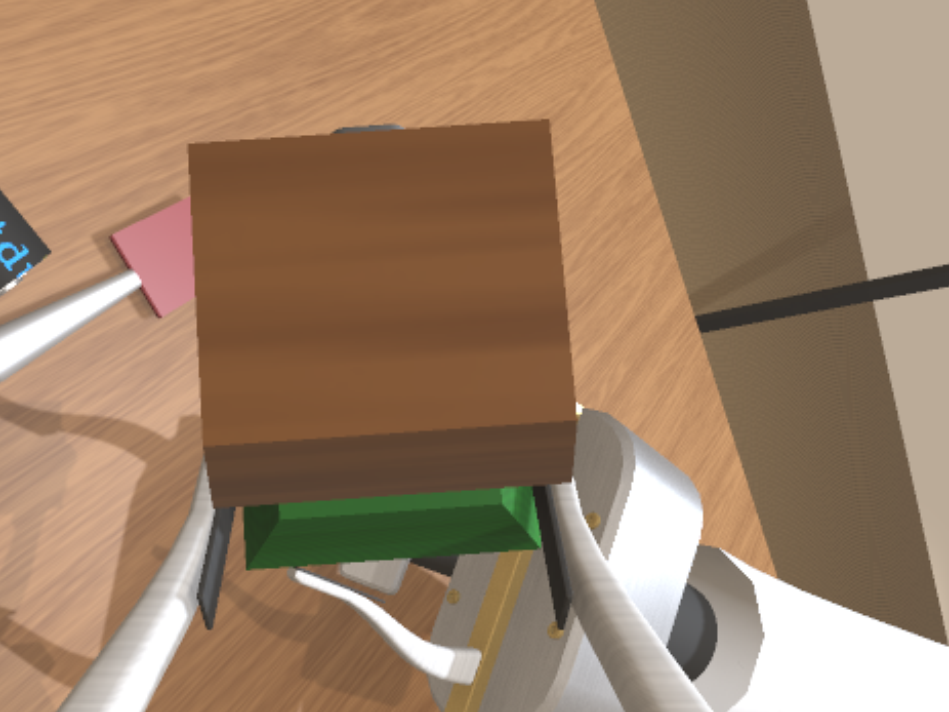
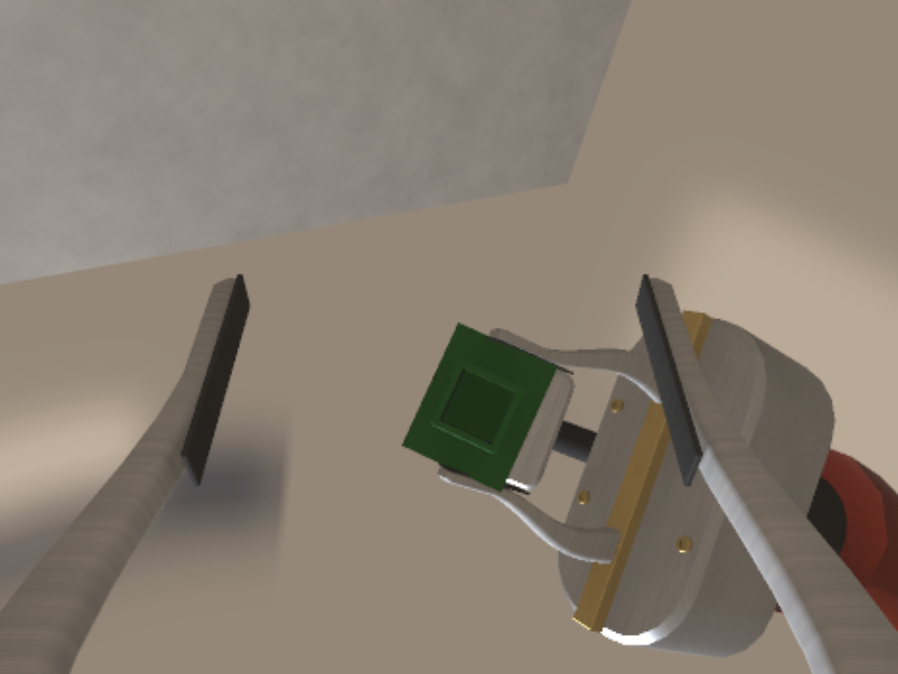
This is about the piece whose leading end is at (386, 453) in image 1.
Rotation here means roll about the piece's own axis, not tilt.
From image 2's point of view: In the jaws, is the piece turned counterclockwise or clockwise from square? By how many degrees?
4° clockwise

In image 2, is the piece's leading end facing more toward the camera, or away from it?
Toward

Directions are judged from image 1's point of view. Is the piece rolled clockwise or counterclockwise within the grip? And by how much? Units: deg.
4° counterclockwise
